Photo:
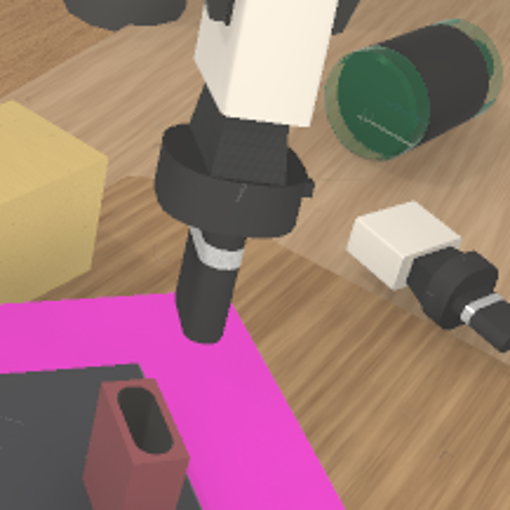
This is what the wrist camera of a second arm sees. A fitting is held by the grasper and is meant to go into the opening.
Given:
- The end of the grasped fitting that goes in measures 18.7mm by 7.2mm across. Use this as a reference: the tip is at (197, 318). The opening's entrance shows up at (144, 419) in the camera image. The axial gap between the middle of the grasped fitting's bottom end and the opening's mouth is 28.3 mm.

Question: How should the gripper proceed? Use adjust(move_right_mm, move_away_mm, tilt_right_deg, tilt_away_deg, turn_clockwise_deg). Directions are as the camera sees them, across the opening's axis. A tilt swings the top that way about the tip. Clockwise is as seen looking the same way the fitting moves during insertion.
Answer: adjust(-5.2, 1.0, 0, -10, -13)
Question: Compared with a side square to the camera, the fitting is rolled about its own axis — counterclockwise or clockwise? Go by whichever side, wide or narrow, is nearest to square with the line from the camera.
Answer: counterclockwise
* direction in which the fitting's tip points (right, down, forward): [-0.13, 0.91, 0.39]
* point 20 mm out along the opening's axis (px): (162, 343)
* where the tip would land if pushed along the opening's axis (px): (169, 428)
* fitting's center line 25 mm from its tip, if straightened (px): (224, 204)
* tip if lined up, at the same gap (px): (170, 309)
